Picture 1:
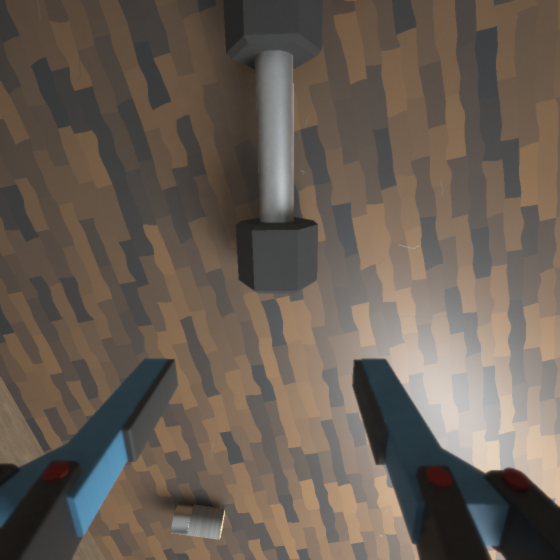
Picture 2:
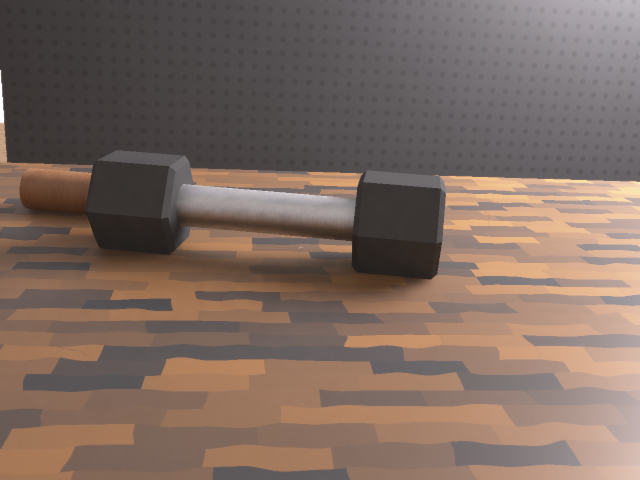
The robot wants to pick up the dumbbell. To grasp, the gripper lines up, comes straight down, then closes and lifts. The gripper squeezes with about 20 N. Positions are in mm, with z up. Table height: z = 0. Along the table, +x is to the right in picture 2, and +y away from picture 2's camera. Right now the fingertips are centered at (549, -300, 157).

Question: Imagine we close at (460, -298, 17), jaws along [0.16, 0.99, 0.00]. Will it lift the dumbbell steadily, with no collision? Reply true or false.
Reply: true
